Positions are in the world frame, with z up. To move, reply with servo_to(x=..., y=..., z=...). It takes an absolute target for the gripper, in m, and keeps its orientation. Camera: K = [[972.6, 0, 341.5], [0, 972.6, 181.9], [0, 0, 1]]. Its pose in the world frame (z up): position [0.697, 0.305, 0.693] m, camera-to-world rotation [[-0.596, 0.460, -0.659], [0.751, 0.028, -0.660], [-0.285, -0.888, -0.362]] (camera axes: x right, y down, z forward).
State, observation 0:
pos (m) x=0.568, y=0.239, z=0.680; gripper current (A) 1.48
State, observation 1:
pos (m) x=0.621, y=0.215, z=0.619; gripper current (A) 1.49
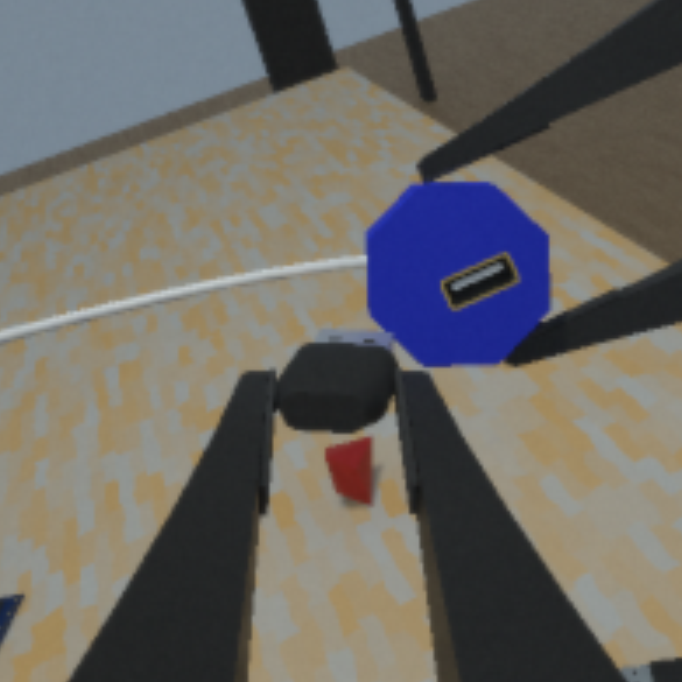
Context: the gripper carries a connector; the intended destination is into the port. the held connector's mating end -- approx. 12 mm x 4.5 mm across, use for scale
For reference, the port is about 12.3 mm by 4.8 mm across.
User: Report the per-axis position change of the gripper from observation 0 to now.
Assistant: x=0.053, y=-0.024, z=-0.061
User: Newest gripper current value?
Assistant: 1.49 A
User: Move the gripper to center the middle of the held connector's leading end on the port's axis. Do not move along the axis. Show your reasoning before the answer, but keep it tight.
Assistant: Now at x=0.621, y=0.215, z=0.619
Move by x=-0.016, y=0.017, z=0.001
x: 0.621 - 0.016 = 0.605
y: 0.215 + 0.017 = 0.232
z: 0.619 + 0.001 = 0.620
So: servo_to(x=0.605, y=0.232, z=0.620)
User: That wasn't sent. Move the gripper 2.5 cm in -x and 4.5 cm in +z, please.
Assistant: servo_to(x=0.596, y=0.215, z=0.664)
